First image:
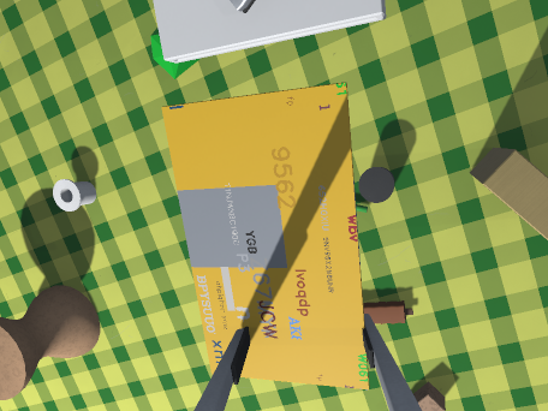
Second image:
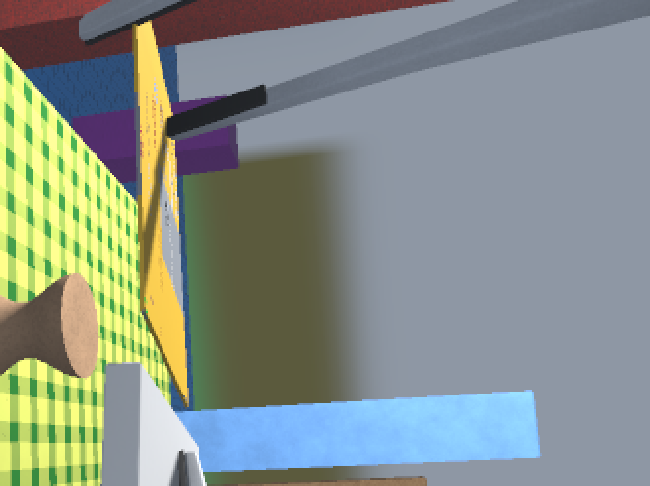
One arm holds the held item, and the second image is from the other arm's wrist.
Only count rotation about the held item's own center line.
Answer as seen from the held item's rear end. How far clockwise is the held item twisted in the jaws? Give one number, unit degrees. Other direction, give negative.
-20
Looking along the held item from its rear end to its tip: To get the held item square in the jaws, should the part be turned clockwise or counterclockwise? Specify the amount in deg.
clockwise, 20°
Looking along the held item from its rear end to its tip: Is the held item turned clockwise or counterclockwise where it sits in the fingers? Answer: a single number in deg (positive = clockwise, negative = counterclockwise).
-20
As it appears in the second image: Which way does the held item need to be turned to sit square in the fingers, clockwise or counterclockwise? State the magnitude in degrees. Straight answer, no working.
counterclockwise, 20°
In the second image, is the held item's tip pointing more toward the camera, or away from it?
toward
